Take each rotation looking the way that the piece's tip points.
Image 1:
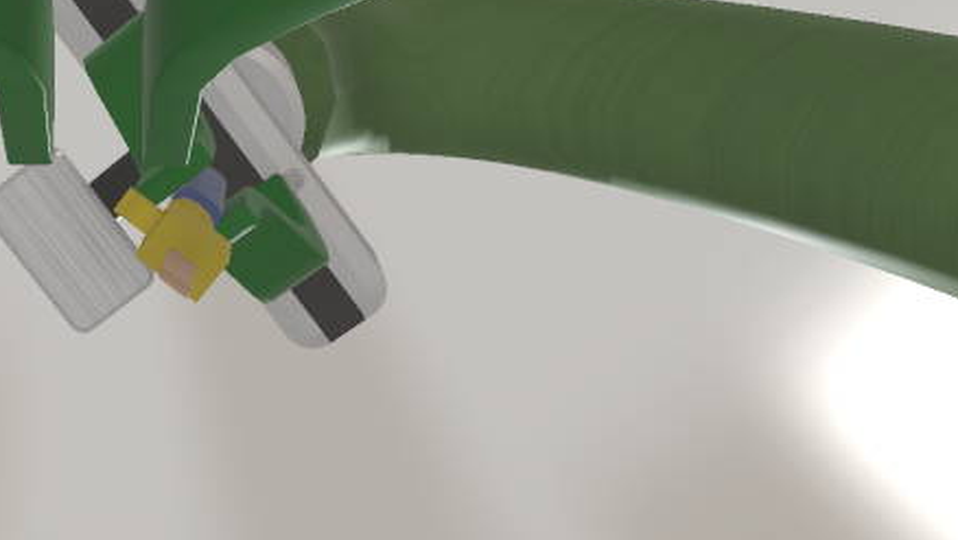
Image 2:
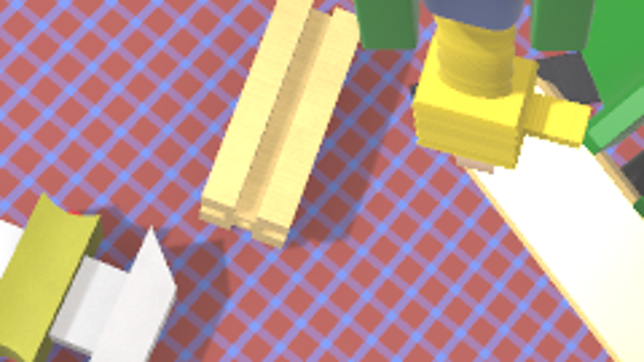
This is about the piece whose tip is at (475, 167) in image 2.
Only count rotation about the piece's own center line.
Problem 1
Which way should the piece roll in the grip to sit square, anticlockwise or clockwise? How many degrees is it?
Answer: 15 deg anticlockwise
